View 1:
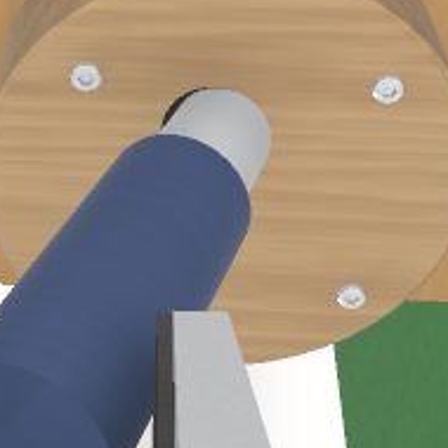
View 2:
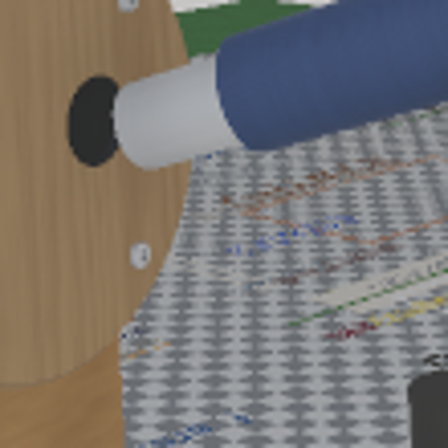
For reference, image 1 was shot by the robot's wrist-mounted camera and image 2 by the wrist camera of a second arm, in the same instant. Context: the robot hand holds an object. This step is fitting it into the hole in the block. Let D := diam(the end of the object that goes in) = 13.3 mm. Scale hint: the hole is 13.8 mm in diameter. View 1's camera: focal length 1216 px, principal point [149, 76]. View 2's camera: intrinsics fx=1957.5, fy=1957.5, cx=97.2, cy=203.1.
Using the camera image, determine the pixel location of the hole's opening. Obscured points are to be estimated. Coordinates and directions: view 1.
[211, 129]

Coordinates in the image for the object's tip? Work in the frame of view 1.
[223, 133]

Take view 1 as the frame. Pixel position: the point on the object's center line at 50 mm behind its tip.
[83, 347]

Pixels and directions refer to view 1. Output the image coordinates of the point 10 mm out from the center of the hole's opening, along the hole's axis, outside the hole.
[214, 173]

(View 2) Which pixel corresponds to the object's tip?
[139, 127]

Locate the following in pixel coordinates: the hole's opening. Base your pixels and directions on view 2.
[97, 121]

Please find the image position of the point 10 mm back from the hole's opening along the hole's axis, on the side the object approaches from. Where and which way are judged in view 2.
[149, 128]

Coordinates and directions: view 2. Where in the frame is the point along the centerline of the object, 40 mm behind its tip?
[371, 57]

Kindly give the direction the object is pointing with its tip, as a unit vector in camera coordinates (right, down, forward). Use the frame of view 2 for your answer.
[-0.78, 0.22, 0.58]

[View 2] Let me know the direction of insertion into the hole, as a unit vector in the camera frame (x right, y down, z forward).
[-0.76, -0.13, 0.63]

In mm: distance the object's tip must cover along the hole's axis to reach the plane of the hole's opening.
5.4 mm

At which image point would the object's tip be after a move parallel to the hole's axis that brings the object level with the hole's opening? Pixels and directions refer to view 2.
[111, 123]

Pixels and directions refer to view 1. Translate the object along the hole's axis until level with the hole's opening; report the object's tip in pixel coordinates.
[221, 110]

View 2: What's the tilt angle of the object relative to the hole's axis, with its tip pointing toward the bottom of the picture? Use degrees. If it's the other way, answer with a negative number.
20

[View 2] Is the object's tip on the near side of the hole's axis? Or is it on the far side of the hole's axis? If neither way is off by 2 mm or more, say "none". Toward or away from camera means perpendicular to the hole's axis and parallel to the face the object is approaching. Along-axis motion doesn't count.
far side

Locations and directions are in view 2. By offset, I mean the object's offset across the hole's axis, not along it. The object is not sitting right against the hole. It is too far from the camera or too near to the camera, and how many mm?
Too far from the camera, by 3.4 mm.

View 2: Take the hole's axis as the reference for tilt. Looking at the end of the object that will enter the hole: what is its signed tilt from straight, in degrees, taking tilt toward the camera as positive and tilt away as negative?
2°
